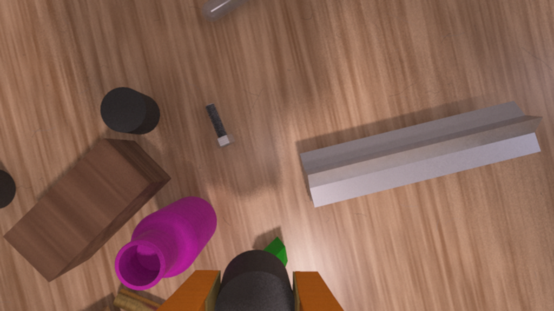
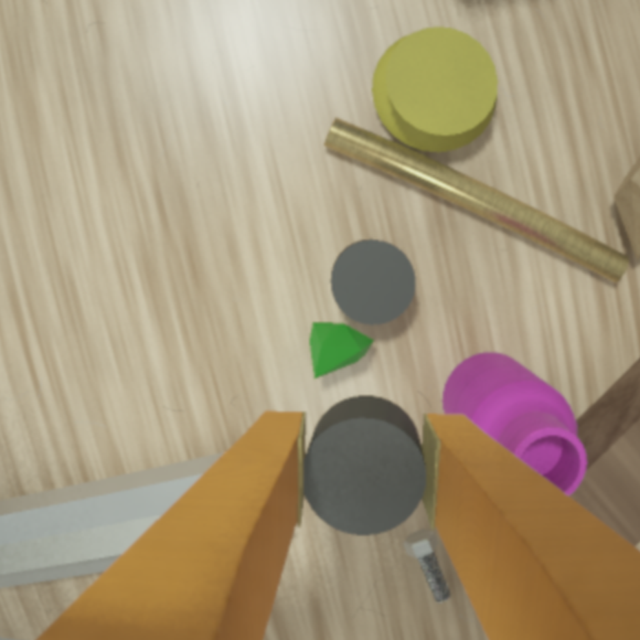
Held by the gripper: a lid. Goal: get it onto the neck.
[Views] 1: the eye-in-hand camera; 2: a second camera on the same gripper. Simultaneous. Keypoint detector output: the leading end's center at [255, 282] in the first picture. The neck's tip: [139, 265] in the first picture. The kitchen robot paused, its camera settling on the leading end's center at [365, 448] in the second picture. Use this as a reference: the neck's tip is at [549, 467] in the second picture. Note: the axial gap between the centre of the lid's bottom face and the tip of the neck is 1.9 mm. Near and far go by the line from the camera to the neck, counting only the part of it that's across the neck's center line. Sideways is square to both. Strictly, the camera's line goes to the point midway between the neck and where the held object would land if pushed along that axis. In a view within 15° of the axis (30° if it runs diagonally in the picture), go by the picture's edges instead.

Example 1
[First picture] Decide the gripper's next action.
Swing the lid's rear end 3.5° to the left, pivoting on its leading end. Shift the lid 41.8 mm to the left and 5.4 mm toward the top of the picture. Then push it straight on.
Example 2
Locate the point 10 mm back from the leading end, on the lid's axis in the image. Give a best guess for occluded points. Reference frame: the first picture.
[255, 296]
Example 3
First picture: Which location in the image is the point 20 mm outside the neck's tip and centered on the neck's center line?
[108, 291]
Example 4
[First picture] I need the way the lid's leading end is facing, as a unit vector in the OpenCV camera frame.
[-0.07, -0.01, 1.00]
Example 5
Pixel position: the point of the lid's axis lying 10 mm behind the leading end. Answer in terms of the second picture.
[364, 462]
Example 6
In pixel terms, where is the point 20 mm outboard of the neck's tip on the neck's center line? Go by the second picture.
[576, 498]
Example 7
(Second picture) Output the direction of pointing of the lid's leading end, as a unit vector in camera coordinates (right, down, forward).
[0.09, -0.18, 0.98]
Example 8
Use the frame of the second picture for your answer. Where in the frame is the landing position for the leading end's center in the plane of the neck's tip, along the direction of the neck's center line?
[365, 445]
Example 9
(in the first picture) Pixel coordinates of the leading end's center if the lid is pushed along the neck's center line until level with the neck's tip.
[255, 280]
